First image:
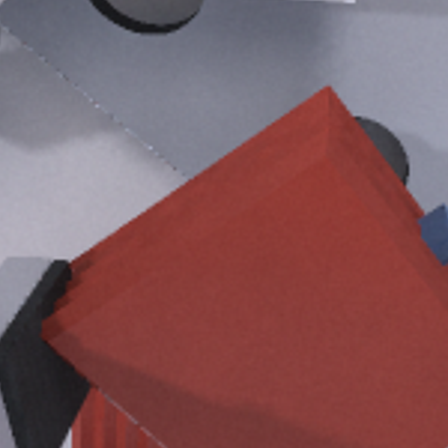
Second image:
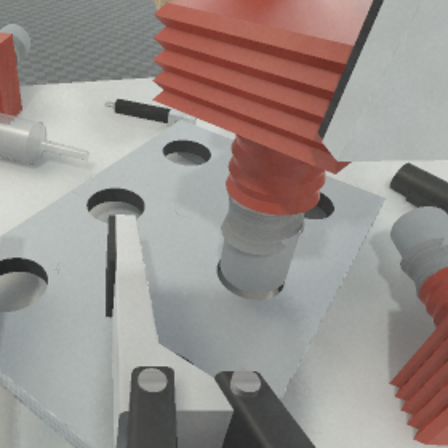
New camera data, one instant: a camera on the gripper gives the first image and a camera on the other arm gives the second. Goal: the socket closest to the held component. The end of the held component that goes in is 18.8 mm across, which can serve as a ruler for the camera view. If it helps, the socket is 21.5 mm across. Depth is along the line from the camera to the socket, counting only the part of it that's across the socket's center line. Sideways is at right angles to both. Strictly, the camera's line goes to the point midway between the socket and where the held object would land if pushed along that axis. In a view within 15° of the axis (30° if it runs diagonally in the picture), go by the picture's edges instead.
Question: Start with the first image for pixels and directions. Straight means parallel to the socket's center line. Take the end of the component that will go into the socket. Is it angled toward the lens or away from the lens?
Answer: Away from the lens

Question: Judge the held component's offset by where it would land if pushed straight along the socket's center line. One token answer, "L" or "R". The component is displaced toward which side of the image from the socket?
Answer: L

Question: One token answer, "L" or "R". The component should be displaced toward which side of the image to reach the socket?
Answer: R

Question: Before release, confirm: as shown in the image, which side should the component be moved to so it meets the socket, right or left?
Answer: Right

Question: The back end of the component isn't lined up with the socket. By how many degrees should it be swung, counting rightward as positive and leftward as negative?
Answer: -2°

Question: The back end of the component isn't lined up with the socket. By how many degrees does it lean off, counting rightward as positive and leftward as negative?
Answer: +2°

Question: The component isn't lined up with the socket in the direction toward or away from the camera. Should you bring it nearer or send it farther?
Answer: Farther

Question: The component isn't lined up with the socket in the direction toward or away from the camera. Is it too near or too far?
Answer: Too near
